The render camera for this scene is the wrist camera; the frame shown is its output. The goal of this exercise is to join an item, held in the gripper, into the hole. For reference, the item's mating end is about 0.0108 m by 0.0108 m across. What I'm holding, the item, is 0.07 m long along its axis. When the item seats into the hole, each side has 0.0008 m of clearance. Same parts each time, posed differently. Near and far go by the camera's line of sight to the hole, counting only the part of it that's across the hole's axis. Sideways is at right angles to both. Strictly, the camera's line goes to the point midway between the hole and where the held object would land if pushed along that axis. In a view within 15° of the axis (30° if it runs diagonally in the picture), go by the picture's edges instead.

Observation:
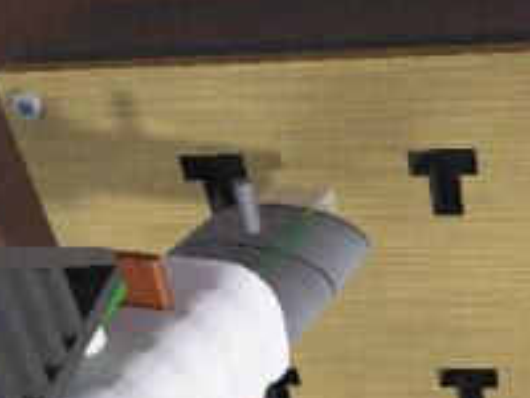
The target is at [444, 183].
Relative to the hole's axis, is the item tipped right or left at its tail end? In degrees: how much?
5.8° left

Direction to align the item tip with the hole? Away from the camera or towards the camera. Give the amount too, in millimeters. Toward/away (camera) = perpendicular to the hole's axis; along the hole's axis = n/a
14 mm towards

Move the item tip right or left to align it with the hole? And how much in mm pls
17 mm right
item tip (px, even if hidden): [309, 215]

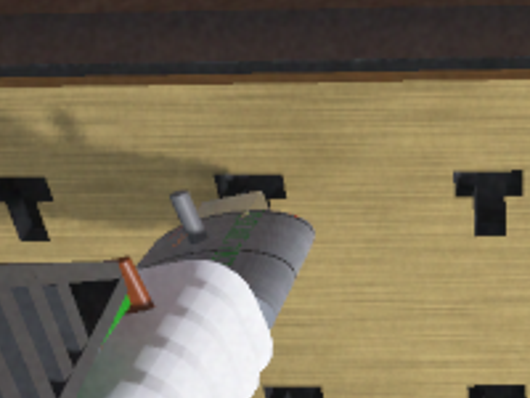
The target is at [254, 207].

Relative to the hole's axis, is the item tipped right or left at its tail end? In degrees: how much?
0.7° left

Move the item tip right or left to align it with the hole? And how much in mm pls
0 mm
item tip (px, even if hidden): [245, 224]
